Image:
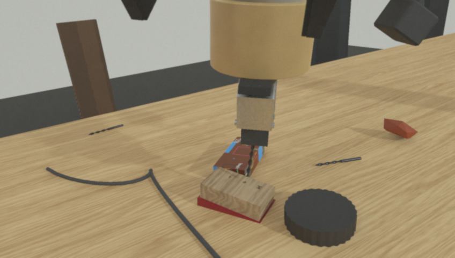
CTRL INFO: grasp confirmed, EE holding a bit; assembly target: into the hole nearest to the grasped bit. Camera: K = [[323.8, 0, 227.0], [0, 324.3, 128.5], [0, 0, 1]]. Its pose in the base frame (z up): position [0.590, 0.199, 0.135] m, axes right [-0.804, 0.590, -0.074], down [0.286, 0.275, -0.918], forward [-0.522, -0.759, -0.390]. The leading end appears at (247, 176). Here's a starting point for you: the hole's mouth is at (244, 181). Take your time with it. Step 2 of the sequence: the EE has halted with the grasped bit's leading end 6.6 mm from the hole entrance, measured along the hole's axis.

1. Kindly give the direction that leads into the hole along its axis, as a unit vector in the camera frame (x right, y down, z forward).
[-0.05, 0.89, 0.45]

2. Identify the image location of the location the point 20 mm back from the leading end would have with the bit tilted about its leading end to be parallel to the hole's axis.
(249, 157)

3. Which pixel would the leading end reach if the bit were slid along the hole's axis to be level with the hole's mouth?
(246, 182)

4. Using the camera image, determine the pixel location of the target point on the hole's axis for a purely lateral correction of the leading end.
(244, 175)

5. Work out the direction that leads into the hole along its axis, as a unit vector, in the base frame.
[0.06, -0.13, -0.99]

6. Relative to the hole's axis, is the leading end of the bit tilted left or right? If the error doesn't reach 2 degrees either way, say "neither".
left

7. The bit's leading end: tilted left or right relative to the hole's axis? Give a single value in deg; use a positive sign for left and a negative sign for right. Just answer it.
+4

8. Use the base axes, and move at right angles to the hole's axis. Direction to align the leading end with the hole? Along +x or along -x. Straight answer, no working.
+x

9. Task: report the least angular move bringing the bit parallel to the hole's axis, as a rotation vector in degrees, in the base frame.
[2, 4, 0]

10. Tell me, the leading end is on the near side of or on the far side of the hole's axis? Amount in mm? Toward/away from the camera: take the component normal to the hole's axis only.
0 mm

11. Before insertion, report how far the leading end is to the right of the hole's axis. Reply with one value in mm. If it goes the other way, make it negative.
+2

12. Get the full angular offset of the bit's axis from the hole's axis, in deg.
4
